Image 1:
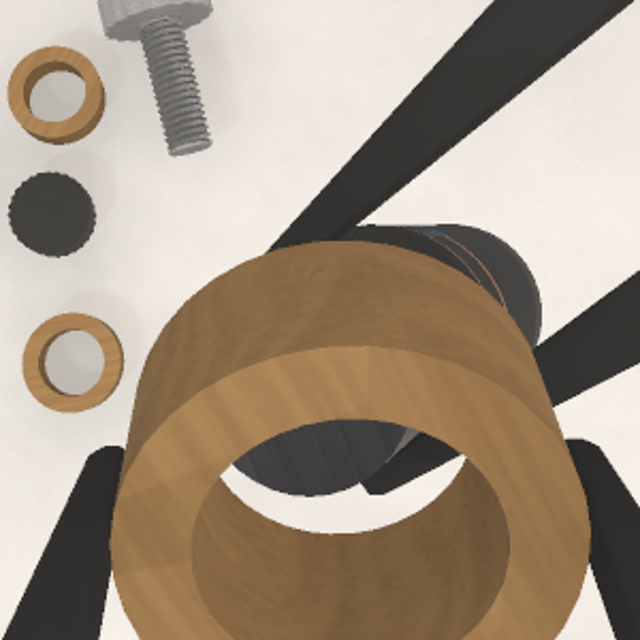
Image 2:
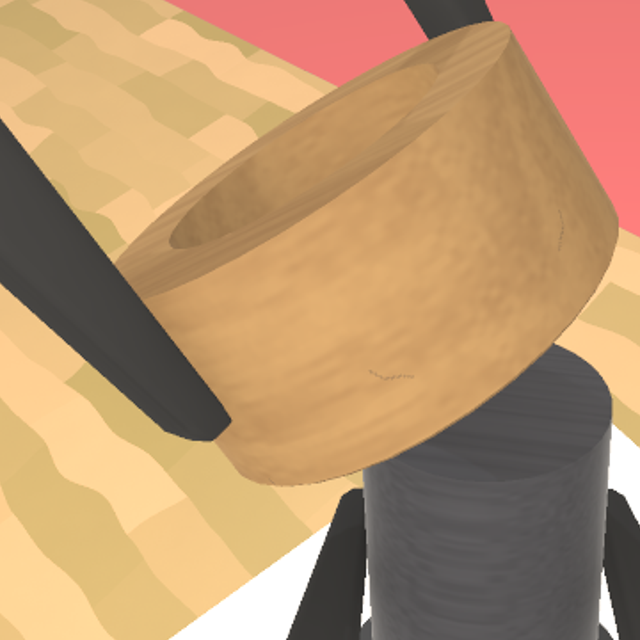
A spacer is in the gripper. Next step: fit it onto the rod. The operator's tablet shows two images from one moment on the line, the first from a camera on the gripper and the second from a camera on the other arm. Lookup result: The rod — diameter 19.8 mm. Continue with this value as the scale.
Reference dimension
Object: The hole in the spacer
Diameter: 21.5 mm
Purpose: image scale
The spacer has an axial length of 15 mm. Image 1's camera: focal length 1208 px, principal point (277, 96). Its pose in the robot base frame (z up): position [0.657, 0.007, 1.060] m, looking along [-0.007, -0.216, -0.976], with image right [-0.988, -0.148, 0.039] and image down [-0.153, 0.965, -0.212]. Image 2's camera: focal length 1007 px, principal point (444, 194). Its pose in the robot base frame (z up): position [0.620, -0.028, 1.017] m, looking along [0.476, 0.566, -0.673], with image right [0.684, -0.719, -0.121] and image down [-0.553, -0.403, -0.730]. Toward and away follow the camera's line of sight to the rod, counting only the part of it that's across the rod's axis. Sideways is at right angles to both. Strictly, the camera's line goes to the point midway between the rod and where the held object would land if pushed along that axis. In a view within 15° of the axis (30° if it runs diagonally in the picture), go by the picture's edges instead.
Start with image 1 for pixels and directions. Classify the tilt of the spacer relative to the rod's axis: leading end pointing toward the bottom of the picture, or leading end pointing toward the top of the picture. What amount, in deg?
30.6 degrees up
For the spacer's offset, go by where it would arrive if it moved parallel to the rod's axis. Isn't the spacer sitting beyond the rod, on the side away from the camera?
No
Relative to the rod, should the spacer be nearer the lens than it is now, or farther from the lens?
Farther
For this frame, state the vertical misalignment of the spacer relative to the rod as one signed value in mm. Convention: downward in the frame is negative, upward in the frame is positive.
-4 mm
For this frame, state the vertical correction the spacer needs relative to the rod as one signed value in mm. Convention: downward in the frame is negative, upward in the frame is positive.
+4 mm
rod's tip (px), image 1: (302, 380)
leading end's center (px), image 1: (339, 422)
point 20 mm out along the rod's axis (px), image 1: (228, 413)
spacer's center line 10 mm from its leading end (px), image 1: (346, 506)
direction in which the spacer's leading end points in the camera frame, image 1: [0.00, -0.34, 0.94]
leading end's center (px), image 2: (419, 320)
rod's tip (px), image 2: (485, 397)
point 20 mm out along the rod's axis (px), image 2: (486, 161)
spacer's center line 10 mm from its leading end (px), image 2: (343, 209)
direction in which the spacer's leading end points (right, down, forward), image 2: [0.52, 0.80, 0.29]
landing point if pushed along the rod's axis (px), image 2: (421, 422)
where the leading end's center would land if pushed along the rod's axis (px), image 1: (363, 406)
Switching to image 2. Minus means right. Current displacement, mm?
5 mm
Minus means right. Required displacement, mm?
-5 mm
